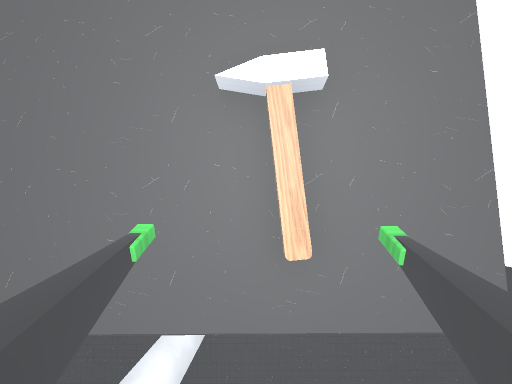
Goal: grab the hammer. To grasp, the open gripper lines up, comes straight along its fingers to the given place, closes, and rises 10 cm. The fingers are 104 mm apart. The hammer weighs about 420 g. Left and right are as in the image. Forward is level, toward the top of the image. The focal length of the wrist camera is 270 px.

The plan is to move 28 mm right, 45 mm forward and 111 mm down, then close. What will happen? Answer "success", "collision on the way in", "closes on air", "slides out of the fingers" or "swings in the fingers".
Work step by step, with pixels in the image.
Open fingertips: (238, 174) and (356, 175)
Their height above the table: 12 mm
Way in: clear.
The fingers overlap it by 9 mm from their tips.
Width at the pads: 24 mm
Once gripped, the pads press on it about 10° from head-on.
Weight: about 420 g
Center of mass: (281, 83)
That's more twist than the pads can resist.
Answer: swings in the fingers
